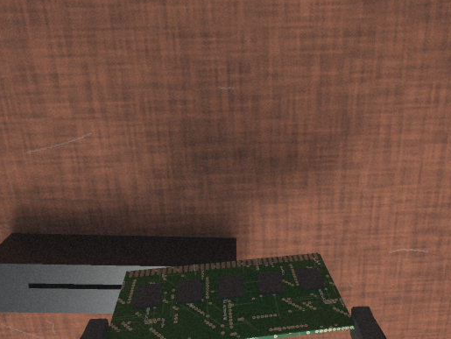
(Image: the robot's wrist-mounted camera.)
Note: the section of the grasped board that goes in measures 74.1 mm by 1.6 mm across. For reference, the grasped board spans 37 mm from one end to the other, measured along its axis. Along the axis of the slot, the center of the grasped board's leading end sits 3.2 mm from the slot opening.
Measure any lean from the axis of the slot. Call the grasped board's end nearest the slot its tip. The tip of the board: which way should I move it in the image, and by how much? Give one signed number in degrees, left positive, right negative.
-4°

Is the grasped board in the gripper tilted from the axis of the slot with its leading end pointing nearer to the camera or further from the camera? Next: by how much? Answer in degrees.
2° further

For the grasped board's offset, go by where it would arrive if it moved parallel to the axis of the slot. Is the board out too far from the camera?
No

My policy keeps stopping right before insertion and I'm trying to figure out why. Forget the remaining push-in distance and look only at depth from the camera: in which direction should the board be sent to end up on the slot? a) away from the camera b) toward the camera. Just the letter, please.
a

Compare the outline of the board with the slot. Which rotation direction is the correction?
Clockwise

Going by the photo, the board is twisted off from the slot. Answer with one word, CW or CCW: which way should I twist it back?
CW

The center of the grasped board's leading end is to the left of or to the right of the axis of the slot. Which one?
right

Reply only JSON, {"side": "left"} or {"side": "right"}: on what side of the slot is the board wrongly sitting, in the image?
{"side": "right"}
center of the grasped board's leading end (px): (225, 263)
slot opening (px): (124, 287)
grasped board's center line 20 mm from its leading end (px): (228, 300)
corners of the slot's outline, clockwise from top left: (30, 283), (216, 286), (216, 291), (31, 288)
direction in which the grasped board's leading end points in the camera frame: [-0.12, -0.28, 0.95]
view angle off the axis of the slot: 43°
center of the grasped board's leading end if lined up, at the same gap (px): (122, 293)
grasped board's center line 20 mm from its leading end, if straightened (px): (223, 301)
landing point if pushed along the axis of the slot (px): (225, 257)
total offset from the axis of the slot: 43 mm
